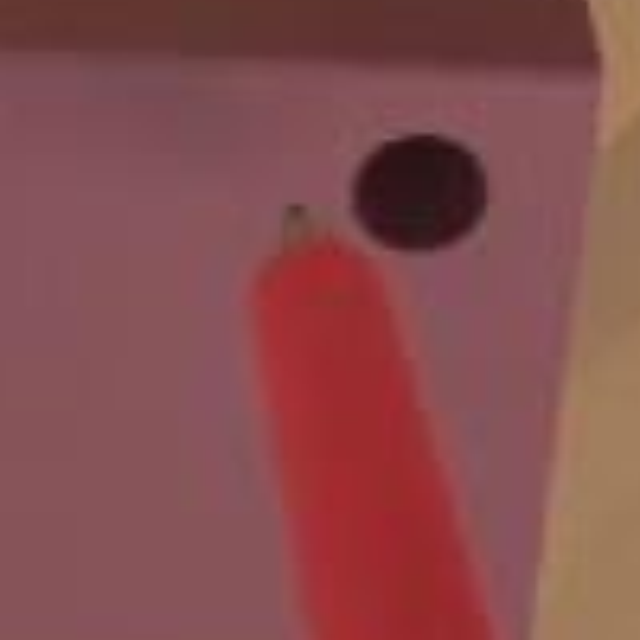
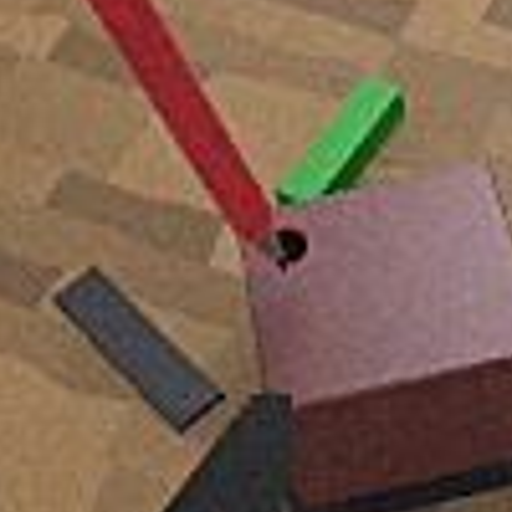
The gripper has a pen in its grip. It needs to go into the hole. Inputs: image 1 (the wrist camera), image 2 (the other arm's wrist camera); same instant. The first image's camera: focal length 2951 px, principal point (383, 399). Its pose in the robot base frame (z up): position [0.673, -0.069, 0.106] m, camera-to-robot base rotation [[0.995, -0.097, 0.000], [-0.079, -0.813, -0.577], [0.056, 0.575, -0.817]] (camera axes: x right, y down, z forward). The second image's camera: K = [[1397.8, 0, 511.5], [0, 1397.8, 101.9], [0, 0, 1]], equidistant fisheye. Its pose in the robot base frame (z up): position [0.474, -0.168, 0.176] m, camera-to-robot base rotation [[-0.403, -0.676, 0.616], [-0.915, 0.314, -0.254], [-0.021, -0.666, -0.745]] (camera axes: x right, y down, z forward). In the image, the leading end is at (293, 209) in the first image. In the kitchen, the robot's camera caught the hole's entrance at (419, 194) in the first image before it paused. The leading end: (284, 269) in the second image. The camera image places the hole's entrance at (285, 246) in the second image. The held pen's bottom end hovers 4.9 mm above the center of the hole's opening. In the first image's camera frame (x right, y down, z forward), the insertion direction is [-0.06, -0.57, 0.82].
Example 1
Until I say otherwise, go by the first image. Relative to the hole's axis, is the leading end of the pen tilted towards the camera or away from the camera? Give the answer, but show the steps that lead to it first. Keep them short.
Leading end at (293, 209)
50 mm back along its center line: (360, 483)
If it were straight, that would be at (318, 619)
The difference has a component of 121.2 px towards the camera
At about 12.54 px/mm, that's 121.2 / 12.54 = 9.7 mm
Its rear end leans asin(9.7 / 50) = 11° that way, so its leading end points away from the camera
Answer: away

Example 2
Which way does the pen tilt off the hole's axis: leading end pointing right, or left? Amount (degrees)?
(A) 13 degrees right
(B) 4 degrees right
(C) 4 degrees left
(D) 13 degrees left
C

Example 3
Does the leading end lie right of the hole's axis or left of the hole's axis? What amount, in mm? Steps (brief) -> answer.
Leading end at (293, 209), hole at (419, 194)
Gap along the axis ≈ 4.9 mm
Pushed straight in, it lands at (292, 177)
Its miss has a component of 125.7 px left
Scale that way ≈ 12.65 px/mm
Offset = 125.7 / 12.65 = 9.9 mm
Answer: 9.9 mm left

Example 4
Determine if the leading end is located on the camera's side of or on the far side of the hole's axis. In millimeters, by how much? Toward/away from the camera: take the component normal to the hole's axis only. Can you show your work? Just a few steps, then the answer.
The first image: leading end at (293, 209), hole at (419, 194)
The second image: leading end at (284, 269), hole at (285, 246)
Let g be the gap along the axis, d the offset away from the first image's camera, and s the offset to the right in the first image
s ≈ -9.9 mm
In the first image it looks -0.1 mm out along the axis: 0.52 g + 0.85 d + 0.03 s = -0.1
In the second image it looks -1.6 mm across the axis (right is positive): 0.99 d - 0.11 s = -1.6
Solving: g = 4.8 mm, d = -2.7 mm
Answer: 2.7 mm to the camera's side

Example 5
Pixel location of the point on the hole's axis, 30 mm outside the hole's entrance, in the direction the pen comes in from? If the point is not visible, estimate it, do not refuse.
(447, 413)

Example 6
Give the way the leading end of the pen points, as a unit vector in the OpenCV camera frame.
[-0.11, -0.40, 0.91]

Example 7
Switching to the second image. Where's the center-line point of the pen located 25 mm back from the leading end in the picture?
(245, 207)

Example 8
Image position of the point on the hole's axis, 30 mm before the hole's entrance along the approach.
(266, 168)

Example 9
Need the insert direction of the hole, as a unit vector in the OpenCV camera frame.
[0.02, 0.67, 0.75]

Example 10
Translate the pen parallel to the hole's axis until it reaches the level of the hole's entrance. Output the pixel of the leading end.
(287, 281)

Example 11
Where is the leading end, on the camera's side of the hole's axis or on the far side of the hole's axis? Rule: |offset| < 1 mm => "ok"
camera's side

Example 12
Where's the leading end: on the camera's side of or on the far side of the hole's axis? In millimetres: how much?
10.2 mm to the camera's side
